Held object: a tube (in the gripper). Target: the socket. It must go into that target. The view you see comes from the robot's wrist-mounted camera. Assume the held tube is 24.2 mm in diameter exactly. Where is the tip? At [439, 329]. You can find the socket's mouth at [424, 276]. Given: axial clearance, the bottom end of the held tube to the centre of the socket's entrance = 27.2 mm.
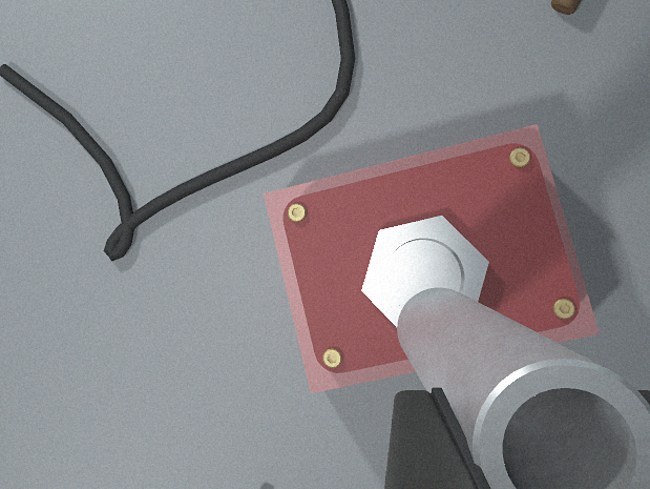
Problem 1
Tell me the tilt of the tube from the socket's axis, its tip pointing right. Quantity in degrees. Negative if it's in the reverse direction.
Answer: -3.2

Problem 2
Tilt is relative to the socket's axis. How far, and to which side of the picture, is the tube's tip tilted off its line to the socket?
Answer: 3.2° to the left

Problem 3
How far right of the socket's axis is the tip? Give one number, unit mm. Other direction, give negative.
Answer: +2

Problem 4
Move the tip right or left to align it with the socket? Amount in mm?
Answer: 2 mm left

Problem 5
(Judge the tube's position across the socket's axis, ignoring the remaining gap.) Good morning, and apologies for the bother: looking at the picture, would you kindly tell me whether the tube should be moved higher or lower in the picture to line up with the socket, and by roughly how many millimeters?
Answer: Higher, by 16 mm

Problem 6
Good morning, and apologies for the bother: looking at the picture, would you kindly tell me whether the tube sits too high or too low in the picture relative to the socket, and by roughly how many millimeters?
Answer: Too low, by 16 mm

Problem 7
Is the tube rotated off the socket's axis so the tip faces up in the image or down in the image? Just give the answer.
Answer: up

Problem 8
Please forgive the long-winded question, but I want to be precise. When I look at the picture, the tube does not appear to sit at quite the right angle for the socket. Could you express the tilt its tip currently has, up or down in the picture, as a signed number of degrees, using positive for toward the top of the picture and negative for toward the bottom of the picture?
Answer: +4.0°
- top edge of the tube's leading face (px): [438, 287]
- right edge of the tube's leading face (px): [483, 329]
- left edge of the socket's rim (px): [385, 276]
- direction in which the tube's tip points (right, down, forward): [0.15, 0.05, 0.99]
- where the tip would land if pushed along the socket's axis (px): [433, 325]
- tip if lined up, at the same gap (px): [429, 275]
